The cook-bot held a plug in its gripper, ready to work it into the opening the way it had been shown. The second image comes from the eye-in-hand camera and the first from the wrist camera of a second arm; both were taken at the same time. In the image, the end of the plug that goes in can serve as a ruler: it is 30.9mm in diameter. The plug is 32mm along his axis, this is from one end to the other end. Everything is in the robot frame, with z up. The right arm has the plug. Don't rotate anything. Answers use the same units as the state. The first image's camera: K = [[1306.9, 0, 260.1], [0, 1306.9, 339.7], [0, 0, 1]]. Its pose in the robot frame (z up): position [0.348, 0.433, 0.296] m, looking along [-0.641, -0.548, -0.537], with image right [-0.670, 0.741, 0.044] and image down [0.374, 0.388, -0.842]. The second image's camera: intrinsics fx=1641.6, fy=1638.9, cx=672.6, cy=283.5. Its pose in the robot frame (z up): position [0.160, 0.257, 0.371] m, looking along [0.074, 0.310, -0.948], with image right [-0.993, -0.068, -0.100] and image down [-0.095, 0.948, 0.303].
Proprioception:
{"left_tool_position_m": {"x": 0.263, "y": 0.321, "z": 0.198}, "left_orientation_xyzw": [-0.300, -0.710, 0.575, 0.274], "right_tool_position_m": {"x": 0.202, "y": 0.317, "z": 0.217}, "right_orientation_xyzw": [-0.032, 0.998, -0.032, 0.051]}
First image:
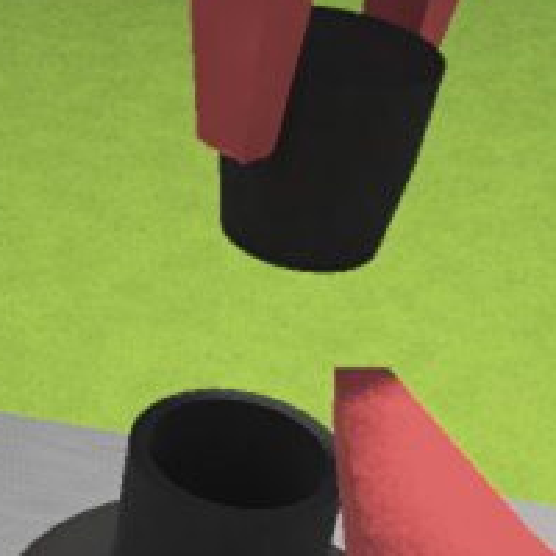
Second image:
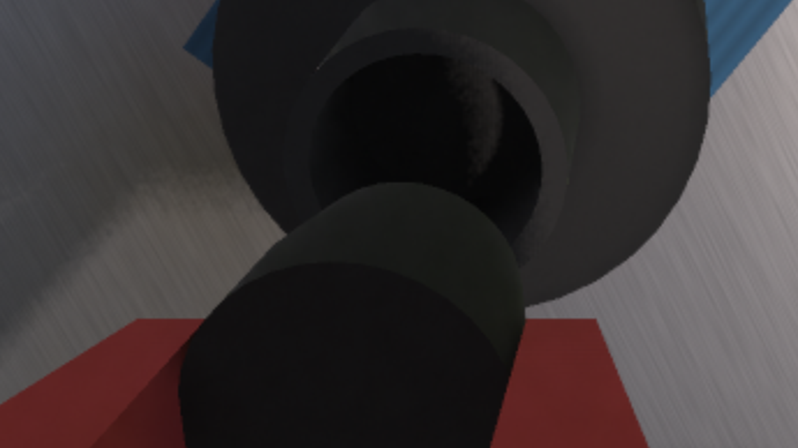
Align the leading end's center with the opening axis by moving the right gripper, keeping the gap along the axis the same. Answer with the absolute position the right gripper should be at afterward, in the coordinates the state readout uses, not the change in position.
{"x": 0.206, "y": 0.317, "z": 0.217}
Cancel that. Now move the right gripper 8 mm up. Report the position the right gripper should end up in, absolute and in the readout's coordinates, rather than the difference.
{"x": 0.202, "y": 0.317, "z": 0.225}
